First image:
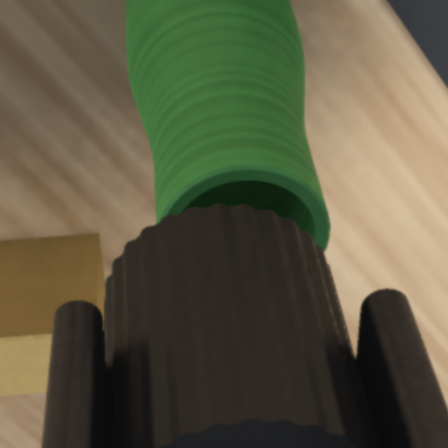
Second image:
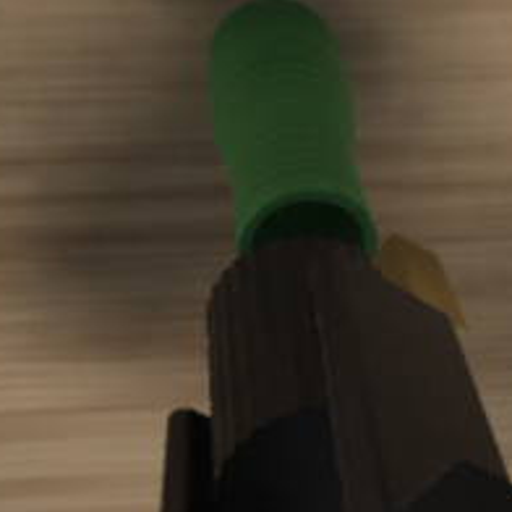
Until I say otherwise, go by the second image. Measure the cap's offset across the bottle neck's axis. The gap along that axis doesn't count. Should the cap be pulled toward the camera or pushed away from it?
pulled
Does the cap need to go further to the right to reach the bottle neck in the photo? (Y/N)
Y
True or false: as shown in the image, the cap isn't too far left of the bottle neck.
False
